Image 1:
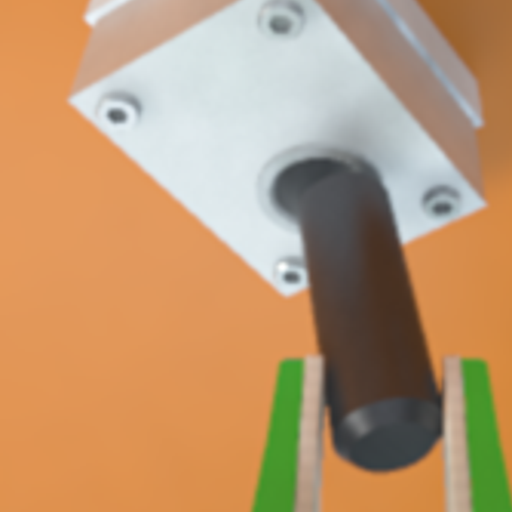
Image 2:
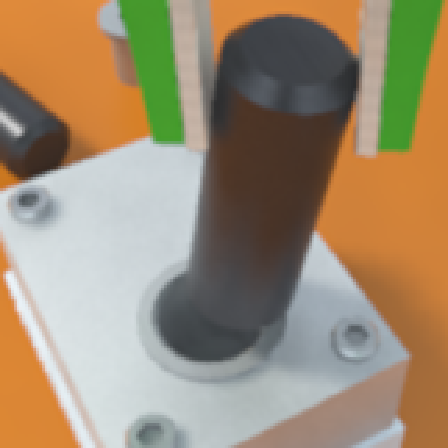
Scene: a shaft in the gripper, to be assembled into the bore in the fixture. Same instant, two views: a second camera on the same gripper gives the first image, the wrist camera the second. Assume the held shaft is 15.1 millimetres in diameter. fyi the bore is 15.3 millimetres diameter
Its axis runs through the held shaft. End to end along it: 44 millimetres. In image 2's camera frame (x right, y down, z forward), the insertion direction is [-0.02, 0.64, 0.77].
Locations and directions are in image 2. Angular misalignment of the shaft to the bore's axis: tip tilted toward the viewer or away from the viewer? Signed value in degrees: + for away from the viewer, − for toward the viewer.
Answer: 1
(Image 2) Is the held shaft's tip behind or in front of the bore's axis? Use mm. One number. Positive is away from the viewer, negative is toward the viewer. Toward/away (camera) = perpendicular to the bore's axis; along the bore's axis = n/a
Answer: 1.3
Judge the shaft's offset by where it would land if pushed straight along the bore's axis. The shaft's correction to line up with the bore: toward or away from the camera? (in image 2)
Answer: Toward
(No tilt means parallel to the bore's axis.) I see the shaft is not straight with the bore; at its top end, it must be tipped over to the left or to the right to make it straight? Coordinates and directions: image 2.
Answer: It must be tipped to the left.
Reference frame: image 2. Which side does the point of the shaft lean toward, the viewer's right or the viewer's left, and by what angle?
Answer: The viewer's left, 9°
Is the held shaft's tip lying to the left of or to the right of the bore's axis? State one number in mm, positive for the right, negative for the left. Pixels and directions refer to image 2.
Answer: 3.9
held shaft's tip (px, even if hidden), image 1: (342, 198)
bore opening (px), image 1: (320, 194)
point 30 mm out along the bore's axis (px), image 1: (315, 349)
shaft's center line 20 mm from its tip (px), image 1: (362, 297)
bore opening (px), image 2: (212, 312)
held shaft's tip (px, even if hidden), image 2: (239, 291)
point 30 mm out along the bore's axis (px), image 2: (200, 167)
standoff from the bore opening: 2.8 mm
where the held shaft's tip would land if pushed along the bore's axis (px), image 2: (239, 303)
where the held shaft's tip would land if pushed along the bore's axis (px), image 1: (342, 185)
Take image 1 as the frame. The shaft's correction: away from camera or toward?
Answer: Away from the camera.
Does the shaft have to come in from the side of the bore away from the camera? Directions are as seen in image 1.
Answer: No
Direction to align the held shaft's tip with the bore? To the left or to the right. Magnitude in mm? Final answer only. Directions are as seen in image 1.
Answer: 3.6 mm left
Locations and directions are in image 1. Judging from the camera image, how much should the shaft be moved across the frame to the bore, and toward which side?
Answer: 3.6 mm toward the left
